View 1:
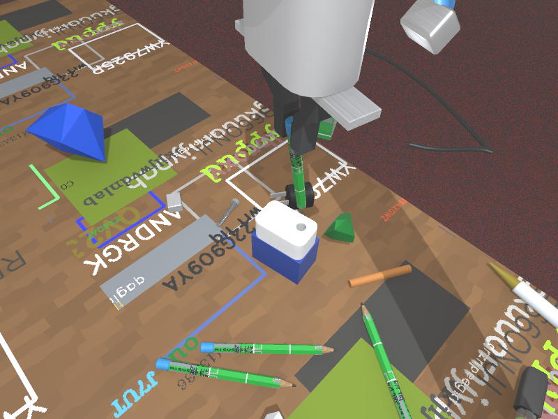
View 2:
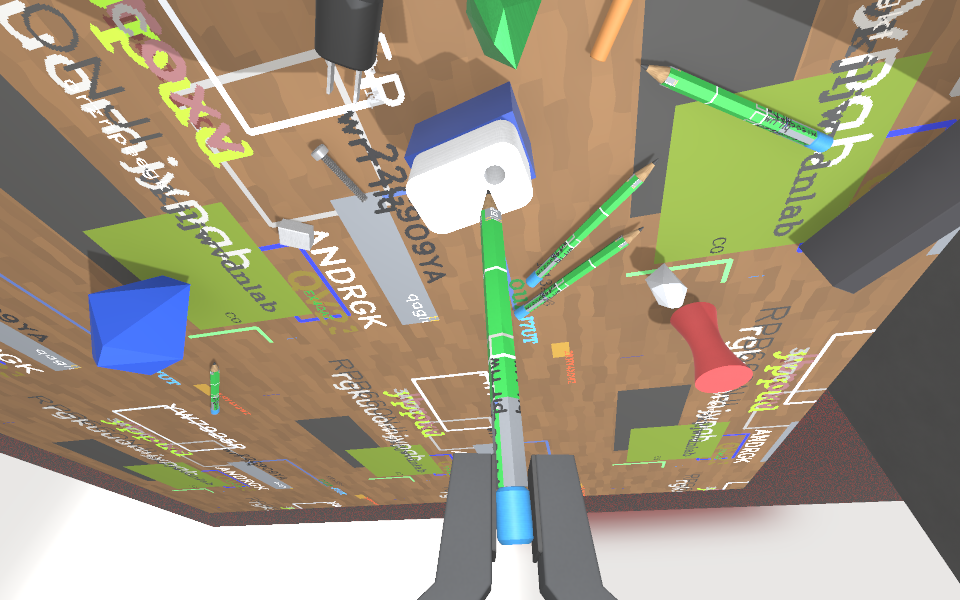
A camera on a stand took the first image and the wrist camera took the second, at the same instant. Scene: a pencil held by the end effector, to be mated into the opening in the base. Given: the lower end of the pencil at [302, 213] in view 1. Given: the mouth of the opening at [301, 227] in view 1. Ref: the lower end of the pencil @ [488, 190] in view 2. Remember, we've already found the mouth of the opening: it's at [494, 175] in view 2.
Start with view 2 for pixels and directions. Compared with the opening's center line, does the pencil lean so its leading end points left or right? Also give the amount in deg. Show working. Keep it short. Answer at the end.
Leading end at [488, 190]
50 mm back along its center line: [496, 294]
If it were straight, that would be at [487, 275]
The difference has a component of 9.2 px right
At about 3.09 px/mm, that's 9.2 / 3.09 = 3.0 mm
Its rear end leans asin(3.0 / 50) = 3° that way, so its leading end points left
So: left, 3 degrees
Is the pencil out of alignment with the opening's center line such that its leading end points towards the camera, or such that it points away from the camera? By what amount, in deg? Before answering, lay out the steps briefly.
If it were straight, the pencil would be seen about 31° from end-on
It's seen about 42° from end-on
Its rear end leans 42 - 31 = 11° away from the camera, so its leading end points towards the camera
So: towards, 11 degrees
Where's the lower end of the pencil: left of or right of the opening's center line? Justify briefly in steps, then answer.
Leading end at [488, 190], opening at [494, 175]
Gap along the axis ≈ 16.1 mm
Pushed straight in, it lands at [488, 170]
Its miss has a component of 6.3 px left
Scale that way ≈ 2.31 px/mm
Offset = 6.3 / 2.31 = 2.7 mm
So: left
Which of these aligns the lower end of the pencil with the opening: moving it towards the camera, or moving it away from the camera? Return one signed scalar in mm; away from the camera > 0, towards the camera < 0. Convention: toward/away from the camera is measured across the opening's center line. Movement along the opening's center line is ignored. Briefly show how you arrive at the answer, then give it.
View 2: leading end at [488, 190], opening at [494, 175]
View 1: leading end at [302, 213], opening at [301, 227]
Let g be the gap along the axis, d the offset away from view 2's camera, and s the offset to the right in view 2
s ≈ -2.7 mm
In view 2 it looks 5.7 mm out along the axis: 0.48 g + 0.88 d + 0.01 s = 5.7
In view 1 it looks 12.5 mm out along the axis: 0.6 g - 0.52 d - 0.61 s = 12.5
Solving: g = 16.1 mm, d = -2.3 mm
So: 2.3
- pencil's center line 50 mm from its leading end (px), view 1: [298, 181]
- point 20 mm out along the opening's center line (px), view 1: [302, 213]
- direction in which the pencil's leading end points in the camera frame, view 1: [0.11, 0.49, 0.86]
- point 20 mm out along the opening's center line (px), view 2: [495, 200]
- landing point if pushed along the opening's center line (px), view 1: [301, 223]
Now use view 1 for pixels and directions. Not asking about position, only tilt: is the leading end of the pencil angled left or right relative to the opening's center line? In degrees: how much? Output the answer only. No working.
right, 6 degrees
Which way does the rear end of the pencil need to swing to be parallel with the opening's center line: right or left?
right
